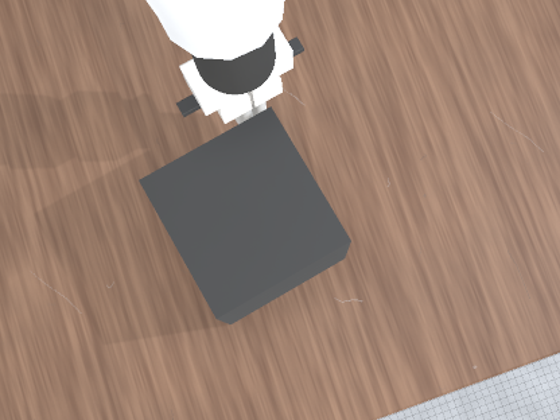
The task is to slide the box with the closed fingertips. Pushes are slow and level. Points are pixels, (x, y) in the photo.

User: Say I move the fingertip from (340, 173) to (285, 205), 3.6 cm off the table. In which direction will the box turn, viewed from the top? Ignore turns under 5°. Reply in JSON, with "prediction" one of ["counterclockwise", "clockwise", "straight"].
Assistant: {"prediction": "straight"}

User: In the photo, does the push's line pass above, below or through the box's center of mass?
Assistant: Through it

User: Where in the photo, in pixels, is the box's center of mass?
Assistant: (249, 222)
